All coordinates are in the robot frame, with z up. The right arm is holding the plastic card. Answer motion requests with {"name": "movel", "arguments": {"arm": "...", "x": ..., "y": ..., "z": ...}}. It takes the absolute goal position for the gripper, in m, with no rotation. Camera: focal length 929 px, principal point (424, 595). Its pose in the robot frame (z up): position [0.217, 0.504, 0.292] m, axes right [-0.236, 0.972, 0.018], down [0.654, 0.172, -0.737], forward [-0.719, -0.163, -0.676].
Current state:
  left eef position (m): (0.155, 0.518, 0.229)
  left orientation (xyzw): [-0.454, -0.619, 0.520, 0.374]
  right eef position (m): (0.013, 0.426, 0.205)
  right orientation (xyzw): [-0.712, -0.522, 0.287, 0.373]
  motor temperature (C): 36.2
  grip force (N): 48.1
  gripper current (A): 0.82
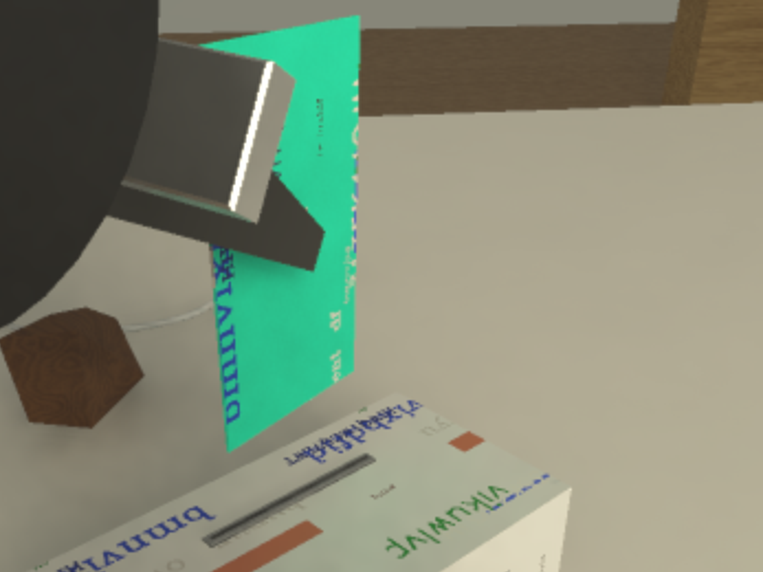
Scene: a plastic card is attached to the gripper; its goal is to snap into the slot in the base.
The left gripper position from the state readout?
(0.155, 0.518, 0.229)
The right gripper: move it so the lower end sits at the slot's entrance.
{"name": "movel", "arguments": {"arm": "right", "x": 0.019, "y": 0.426, "z": 0.182}}
